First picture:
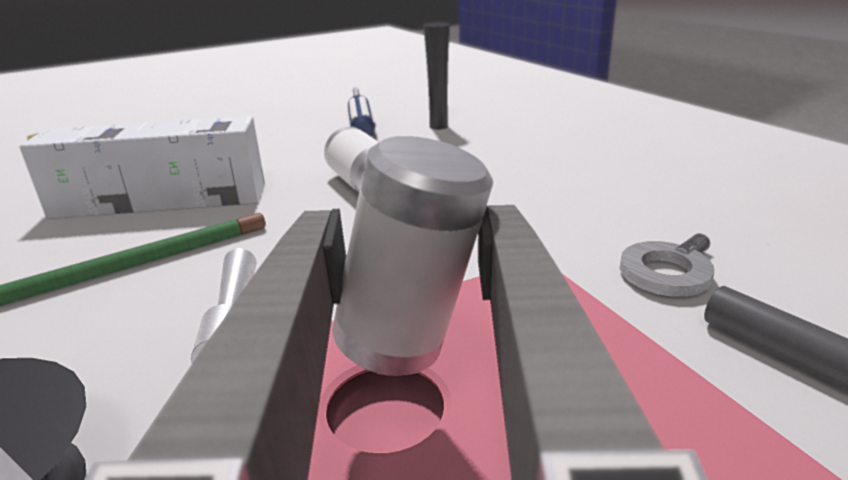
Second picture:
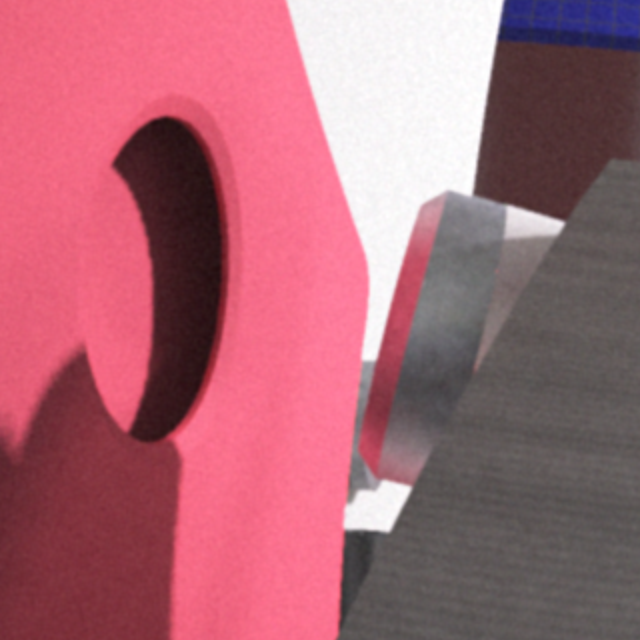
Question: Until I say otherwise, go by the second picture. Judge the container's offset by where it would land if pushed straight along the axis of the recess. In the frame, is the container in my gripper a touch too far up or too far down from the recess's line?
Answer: down
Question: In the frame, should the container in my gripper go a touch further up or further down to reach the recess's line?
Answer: up
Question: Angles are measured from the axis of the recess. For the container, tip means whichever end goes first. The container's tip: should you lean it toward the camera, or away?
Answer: away
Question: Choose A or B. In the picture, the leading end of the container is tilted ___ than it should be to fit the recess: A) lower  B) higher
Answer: B
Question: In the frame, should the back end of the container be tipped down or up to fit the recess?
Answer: up
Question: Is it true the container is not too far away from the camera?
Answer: Yes
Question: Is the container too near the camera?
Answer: Yes
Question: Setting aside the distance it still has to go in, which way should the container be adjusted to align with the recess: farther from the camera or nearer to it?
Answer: Farther
